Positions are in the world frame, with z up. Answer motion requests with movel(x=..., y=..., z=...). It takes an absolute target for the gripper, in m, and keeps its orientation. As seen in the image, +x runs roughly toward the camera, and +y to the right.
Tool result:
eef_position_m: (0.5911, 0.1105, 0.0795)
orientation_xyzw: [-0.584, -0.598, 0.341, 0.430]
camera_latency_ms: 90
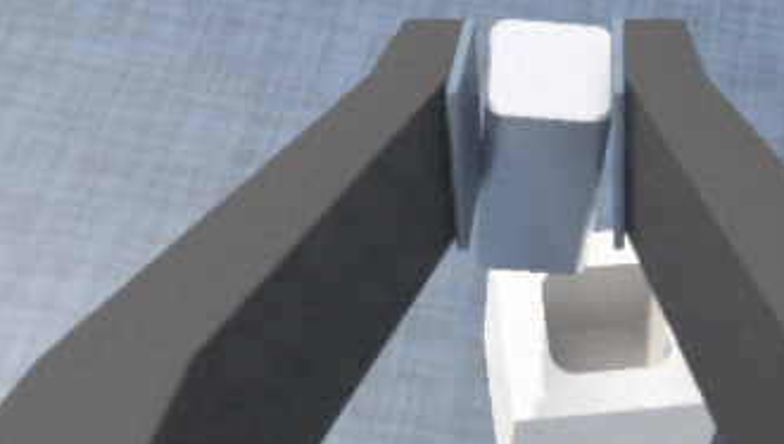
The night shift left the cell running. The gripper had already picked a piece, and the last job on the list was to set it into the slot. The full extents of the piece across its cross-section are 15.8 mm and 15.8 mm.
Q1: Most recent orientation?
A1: [-0.584, -0.598, 0.341, 0.430]
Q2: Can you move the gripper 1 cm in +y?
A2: movel(x=0.5911, y=0.1205, z=0.0795)
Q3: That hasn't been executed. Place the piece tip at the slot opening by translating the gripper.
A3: movel(x=0.5930, y=0.1231, z=0.0583)
